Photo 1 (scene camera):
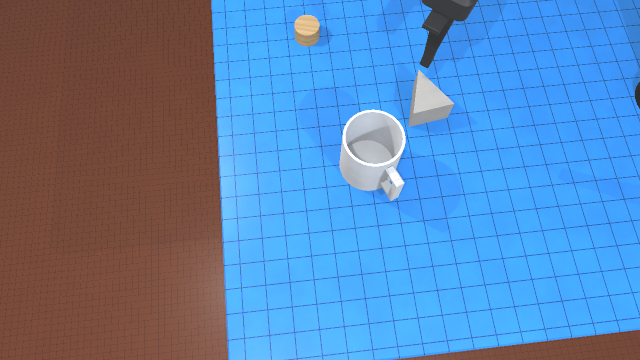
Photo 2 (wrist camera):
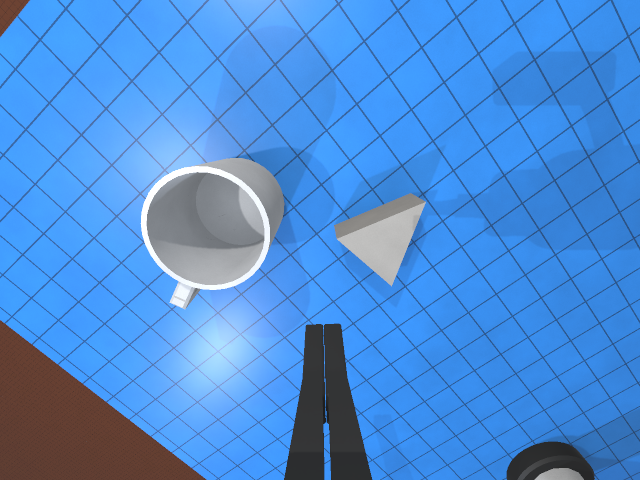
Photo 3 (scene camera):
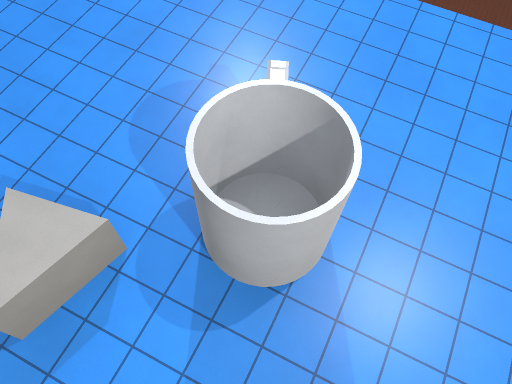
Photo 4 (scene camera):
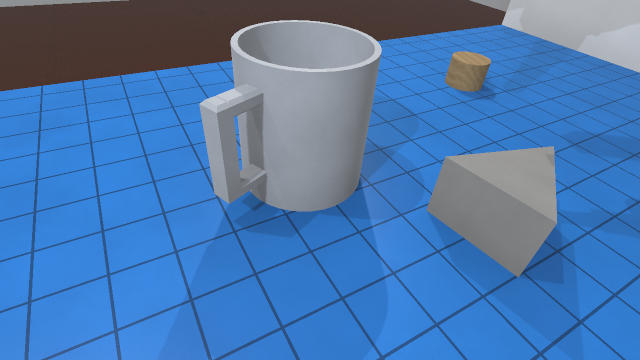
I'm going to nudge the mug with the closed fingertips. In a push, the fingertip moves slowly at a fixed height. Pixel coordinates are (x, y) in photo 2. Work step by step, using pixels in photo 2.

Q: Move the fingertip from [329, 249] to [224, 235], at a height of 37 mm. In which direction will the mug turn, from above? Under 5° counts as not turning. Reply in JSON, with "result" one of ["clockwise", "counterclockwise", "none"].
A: Center of mass: [224, 220]
Looking along the push, its line passes 13 mm left of the center of mass.
Pushing on the left turns it clockwise.
Answer: {"result": "clockwise"}
